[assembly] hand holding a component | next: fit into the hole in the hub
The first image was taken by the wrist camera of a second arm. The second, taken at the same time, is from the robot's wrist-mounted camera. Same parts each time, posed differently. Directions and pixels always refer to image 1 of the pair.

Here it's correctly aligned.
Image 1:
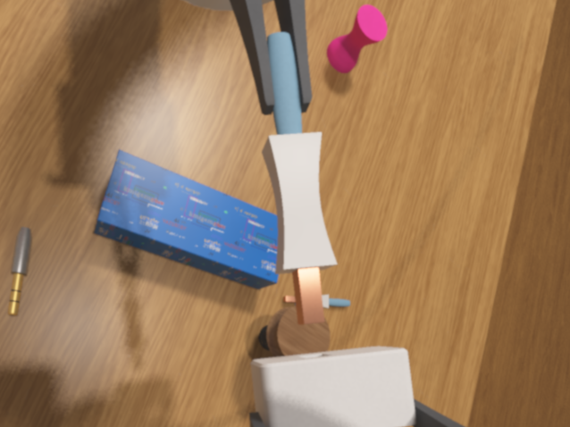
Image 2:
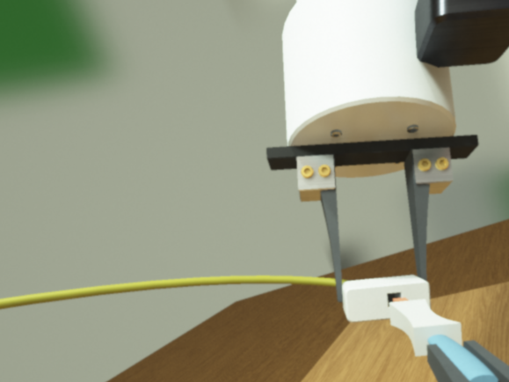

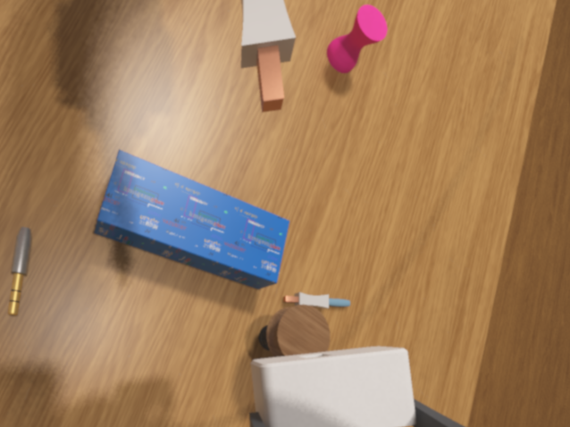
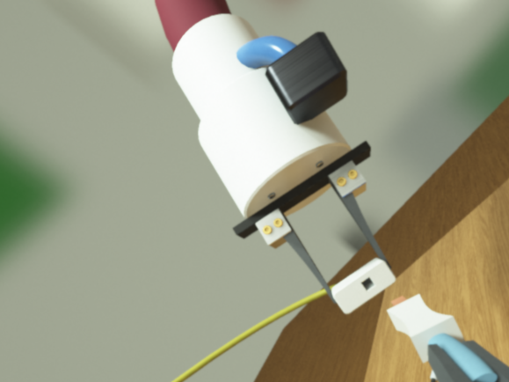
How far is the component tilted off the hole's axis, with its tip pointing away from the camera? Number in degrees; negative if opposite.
0
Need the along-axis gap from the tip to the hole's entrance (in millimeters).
63.2 mm

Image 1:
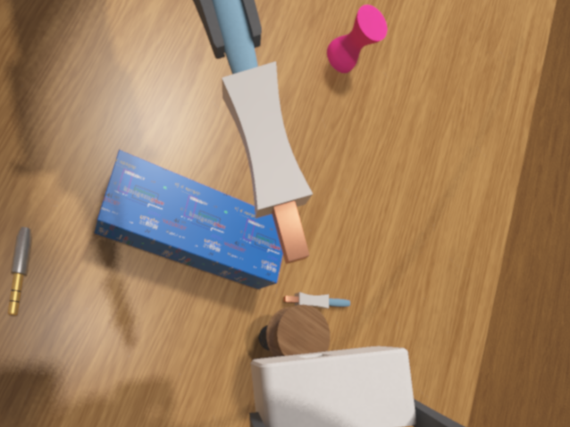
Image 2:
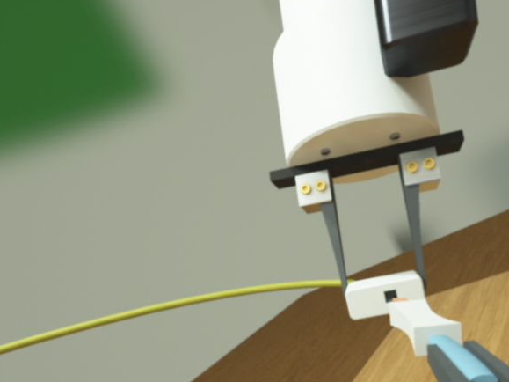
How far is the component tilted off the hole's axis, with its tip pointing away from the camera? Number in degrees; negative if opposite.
+3
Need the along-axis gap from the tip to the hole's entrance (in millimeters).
23.5 mm

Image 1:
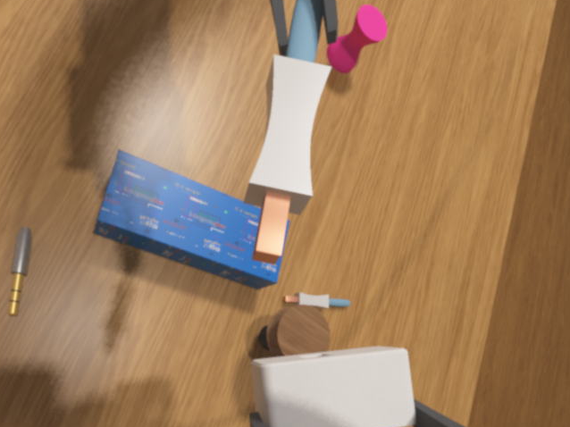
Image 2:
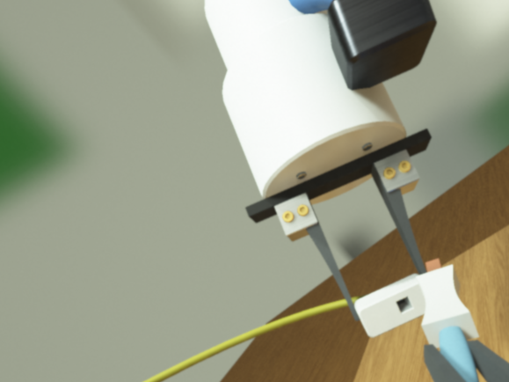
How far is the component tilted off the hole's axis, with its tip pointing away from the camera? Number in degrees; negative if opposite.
-15
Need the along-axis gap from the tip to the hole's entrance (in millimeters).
22.3 mm

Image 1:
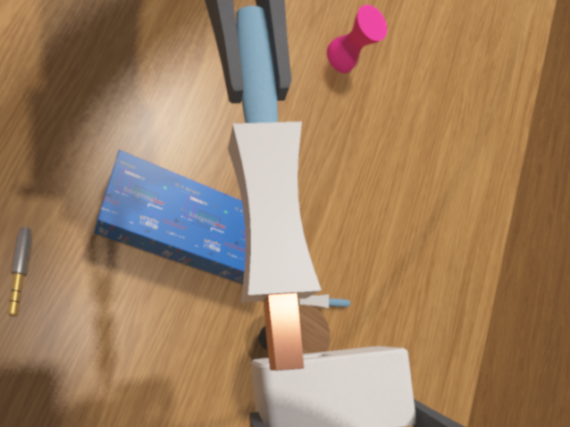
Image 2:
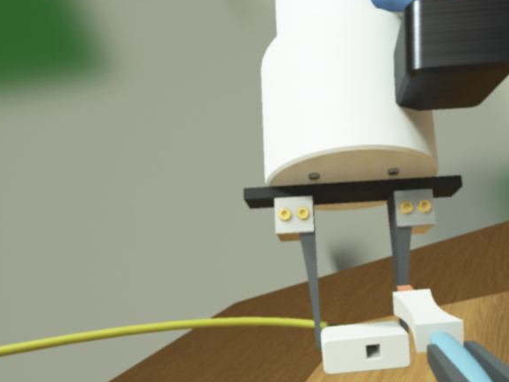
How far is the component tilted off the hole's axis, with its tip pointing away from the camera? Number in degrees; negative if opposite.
-6
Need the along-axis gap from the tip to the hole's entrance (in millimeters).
0.4 mm

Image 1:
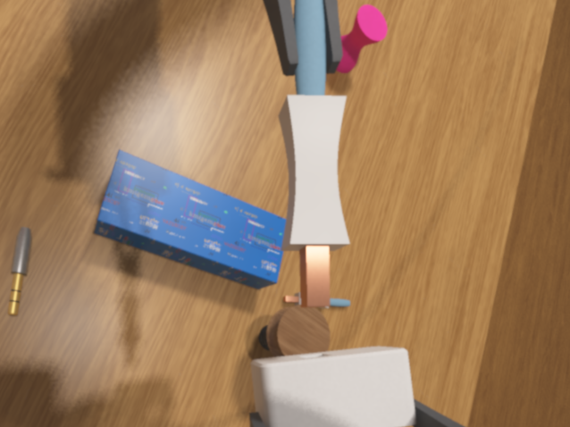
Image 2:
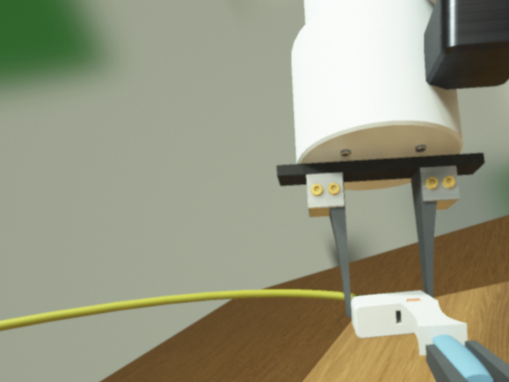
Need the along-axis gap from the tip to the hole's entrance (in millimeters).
11.7 mm
